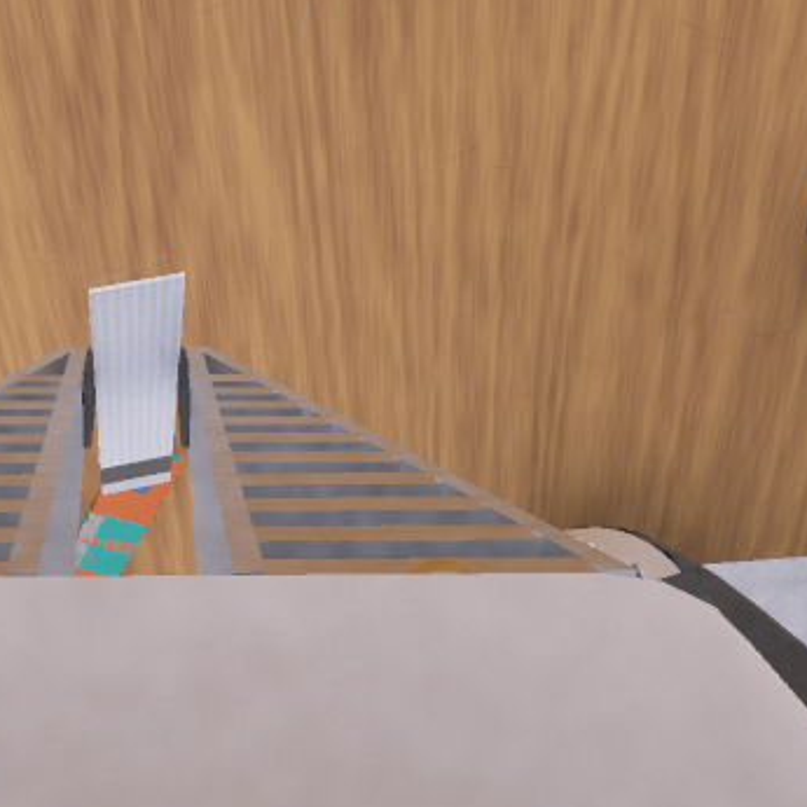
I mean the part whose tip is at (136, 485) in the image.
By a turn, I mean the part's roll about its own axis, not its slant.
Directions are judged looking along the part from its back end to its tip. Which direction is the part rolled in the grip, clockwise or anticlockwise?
Anticlockwise
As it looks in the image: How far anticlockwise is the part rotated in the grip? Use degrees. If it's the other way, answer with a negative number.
12
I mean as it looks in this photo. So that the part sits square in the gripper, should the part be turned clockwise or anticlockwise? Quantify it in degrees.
12 degrees clockwise
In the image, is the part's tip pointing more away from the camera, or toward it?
Away
